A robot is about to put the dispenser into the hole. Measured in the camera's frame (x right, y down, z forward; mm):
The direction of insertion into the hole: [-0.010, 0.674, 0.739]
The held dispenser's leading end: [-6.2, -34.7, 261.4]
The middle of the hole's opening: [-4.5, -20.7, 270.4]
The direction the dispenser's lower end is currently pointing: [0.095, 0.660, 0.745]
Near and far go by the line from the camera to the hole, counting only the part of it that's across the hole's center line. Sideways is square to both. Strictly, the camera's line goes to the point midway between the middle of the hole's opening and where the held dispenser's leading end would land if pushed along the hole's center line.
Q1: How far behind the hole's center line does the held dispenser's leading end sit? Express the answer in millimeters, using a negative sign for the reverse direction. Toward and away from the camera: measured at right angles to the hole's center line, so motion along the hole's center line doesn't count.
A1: +4.3

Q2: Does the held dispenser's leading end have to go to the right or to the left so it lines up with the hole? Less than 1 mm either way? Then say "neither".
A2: right

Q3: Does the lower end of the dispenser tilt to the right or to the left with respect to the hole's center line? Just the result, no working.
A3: right

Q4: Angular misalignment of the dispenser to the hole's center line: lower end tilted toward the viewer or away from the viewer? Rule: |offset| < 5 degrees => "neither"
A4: neither
